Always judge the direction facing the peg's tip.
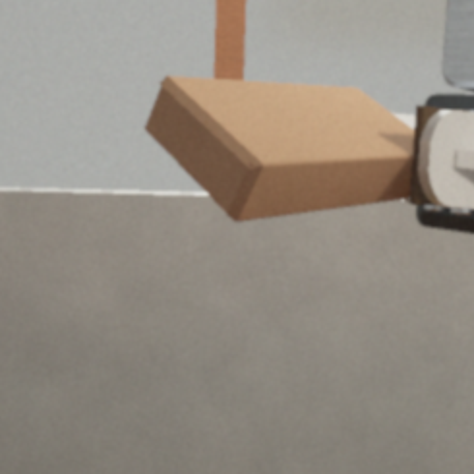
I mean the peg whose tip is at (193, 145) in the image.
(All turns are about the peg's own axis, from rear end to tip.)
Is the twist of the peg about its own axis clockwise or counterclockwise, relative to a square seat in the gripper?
Clockwise
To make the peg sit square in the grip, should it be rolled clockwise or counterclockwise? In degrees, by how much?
Counterclockwise, 30°
